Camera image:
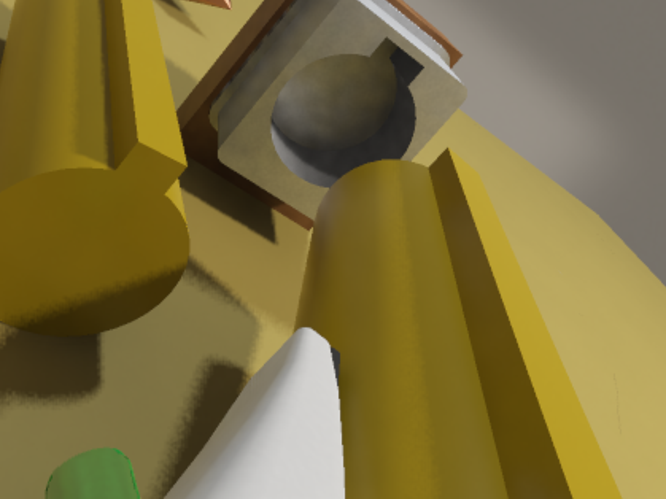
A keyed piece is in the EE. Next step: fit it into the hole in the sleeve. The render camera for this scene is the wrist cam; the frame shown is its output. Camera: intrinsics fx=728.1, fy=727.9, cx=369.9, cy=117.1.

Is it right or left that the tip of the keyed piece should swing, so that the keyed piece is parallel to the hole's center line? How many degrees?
Left, 7.1°
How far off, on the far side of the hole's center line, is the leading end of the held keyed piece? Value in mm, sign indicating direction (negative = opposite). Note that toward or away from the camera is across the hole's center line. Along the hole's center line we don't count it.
6.9
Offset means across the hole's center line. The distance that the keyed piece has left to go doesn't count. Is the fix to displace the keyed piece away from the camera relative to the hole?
No
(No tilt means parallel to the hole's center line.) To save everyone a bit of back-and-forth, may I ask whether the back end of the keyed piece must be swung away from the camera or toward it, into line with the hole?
Away
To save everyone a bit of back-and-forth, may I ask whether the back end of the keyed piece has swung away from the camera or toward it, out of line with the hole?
Toward
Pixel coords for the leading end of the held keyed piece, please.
(392, 234)
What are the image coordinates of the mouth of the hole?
(344, 123)
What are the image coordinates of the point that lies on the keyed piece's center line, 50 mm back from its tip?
(405, 422)
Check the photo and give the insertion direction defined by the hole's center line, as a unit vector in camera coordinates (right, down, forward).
[-0.18, -0.39, 0.90]
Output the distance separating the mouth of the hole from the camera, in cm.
15.5 cm
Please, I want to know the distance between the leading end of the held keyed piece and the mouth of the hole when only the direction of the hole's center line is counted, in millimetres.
34.5 mm
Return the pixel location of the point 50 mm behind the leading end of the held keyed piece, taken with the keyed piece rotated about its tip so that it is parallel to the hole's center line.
(486, 472)
